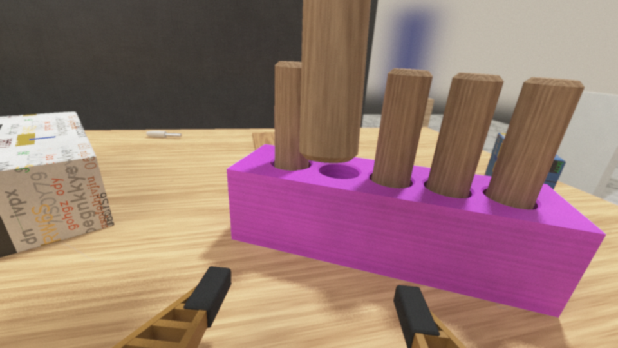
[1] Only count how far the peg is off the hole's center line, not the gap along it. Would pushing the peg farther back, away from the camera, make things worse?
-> No

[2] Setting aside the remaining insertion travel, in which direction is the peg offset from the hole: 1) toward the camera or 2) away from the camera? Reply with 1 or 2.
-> 1

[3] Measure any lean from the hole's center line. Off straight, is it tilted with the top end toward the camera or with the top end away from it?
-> Top away

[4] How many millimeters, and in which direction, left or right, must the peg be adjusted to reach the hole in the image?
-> 5 mm, right

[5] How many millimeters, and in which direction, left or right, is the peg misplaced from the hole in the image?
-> 5 mm, left

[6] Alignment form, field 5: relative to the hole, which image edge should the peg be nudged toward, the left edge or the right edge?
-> Right edge

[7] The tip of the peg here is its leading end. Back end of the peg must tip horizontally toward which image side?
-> Right

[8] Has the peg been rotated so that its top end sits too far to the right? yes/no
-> no

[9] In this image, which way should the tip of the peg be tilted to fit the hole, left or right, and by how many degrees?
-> Left, 2 degrees
